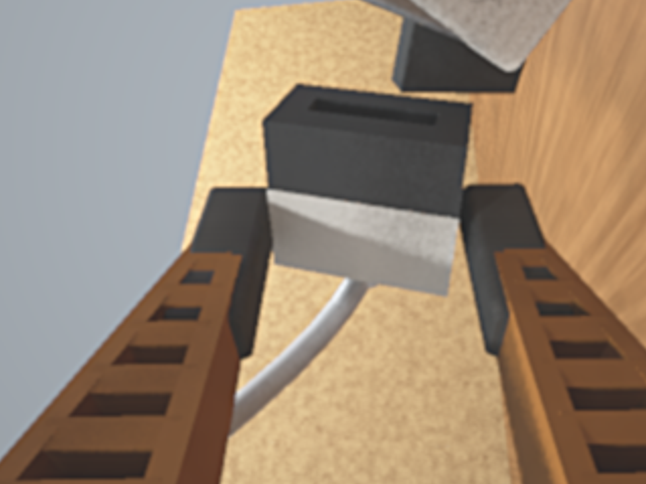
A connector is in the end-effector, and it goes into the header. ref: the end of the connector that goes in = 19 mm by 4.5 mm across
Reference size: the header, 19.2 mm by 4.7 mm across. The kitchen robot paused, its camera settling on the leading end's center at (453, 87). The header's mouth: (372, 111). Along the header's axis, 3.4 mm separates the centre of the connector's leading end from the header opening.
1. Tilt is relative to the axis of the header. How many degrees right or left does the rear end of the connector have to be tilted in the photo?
7° left.
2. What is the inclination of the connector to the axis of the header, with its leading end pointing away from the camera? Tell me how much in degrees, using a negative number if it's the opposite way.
1
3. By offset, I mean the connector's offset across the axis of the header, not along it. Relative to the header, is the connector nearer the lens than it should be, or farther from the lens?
Farther
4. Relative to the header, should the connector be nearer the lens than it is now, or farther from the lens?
Nearer
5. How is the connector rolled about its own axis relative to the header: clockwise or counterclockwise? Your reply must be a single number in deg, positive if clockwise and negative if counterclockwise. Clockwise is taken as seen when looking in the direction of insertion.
-30
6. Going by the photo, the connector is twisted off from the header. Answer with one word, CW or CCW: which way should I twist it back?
CW
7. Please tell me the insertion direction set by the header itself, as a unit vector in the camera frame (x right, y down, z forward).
[-0.02, 0.87, 0.49]
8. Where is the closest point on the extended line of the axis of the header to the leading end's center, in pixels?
(373, 90)
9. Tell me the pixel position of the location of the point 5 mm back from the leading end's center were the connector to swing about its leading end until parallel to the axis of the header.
(457, 55)
